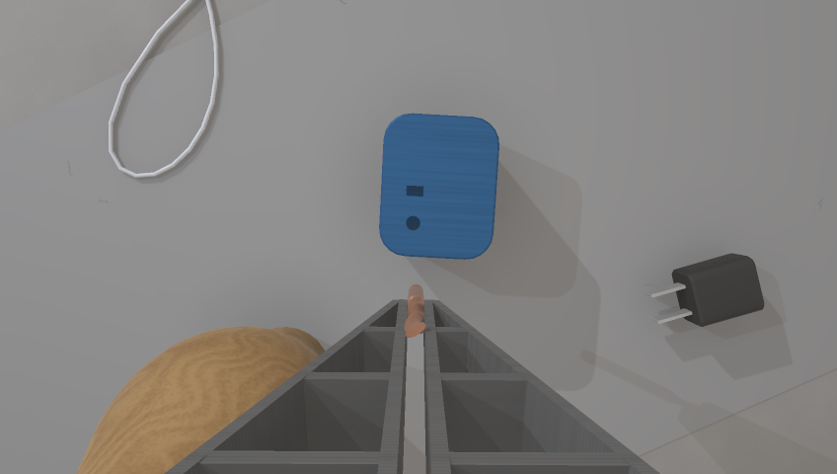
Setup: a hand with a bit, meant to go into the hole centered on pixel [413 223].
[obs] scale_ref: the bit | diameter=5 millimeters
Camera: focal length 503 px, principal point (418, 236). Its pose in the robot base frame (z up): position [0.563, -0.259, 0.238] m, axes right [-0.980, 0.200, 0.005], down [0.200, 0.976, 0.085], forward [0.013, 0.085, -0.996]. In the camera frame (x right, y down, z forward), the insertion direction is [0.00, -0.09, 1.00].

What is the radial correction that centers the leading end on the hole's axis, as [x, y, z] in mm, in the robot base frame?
[-3.2, -21.4, 0.0]
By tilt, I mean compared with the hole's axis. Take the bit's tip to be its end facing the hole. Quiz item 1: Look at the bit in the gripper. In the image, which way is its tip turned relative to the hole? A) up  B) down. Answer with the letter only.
B
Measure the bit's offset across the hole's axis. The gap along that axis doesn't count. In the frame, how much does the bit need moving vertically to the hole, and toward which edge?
21.6 mm, toward the top edge
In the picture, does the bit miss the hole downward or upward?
It misses downward in the picture.
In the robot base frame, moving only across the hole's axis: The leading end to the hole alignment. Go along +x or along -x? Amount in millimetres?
-x, 3.2 mm
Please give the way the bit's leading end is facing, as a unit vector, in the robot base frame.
[0.01, 0.06, -1.00]
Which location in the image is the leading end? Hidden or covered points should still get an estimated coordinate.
(415, 291)
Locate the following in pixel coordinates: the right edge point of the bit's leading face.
(421, 291)
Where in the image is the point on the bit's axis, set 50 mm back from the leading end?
(415, 317)
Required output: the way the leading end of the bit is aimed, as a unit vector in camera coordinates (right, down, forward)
[0.00, -0.02, 1.00]
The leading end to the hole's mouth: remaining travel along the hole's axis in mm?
Can't tell exactly from nearly end-on: about 24 to 45 mm. A look from the side would help.
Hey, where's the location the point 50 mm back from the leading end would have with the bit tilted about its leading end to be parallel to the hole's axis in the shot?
(415, 330)
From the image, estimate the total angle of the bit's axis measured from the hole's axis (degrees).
4°
